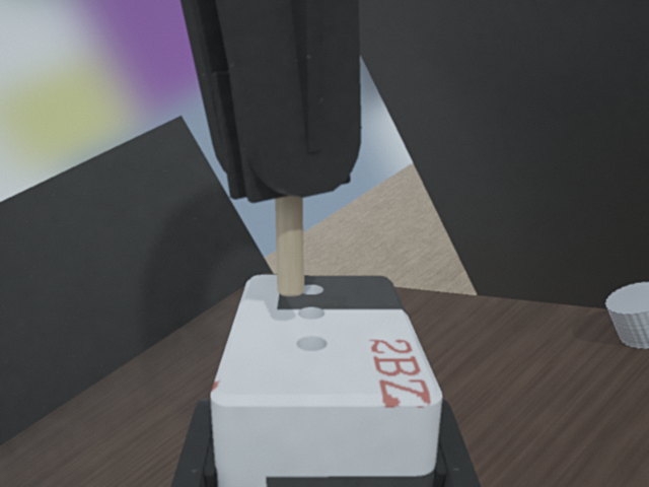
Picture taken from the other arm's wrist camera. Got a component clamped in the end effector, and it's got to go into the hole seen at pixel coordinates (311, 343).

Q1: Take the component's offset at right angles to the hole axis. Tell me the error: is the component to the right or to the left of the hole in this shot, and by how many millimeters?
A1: To the left, 4.3 millimeters

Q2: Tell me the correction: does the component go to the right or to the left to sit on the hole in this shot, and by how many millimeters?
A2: To the right, 4.3 millimeters

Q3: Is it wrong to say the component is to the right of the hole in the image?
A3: Yes

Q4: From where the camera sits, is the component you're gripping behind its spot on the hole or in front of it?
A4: Behind

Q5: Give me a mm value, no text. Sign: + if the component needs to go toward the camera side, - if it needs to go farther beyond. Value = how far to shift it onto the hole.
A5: 6.0

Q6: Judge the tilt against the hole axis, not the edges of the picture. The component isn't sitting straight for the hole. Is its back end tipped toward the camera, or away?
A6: Away

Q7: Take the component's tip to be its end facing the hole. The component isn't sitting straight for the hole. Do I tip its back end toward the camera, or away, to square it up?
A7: Toward

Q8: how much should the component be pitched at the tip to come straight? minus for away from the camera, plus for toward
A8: -6°
